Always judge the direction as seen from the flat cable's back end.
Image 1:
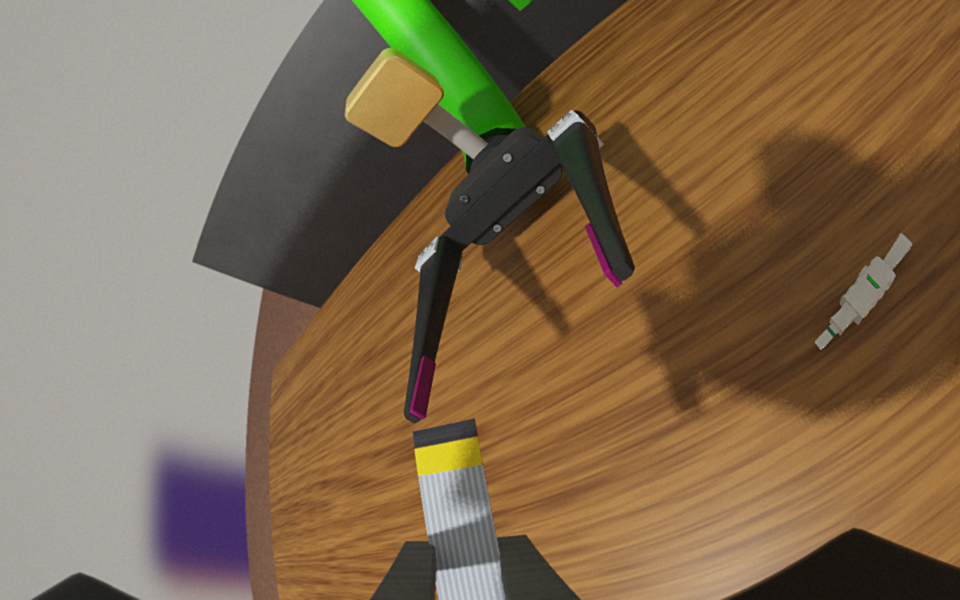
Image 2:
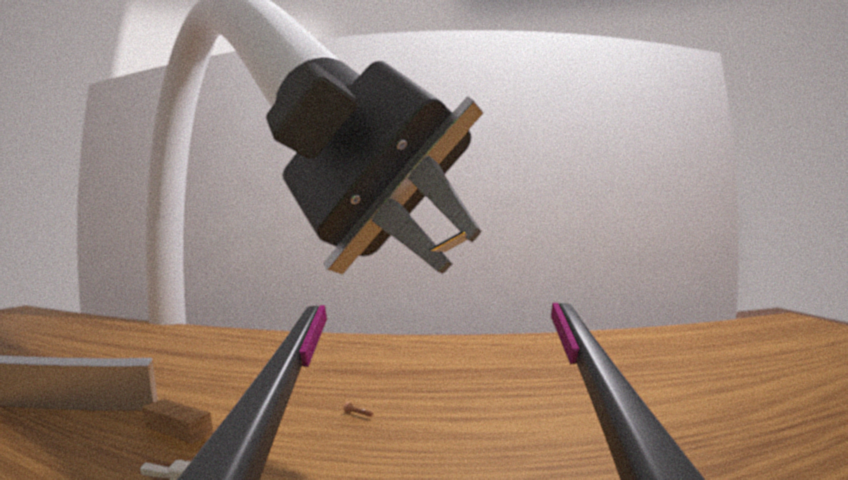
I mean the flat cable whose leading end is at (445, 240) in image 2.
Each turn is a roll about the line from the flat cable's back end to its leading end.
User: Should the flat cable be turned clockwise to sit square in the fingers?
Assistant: yes
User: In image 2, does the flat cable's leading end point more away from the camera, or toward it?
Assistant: toward
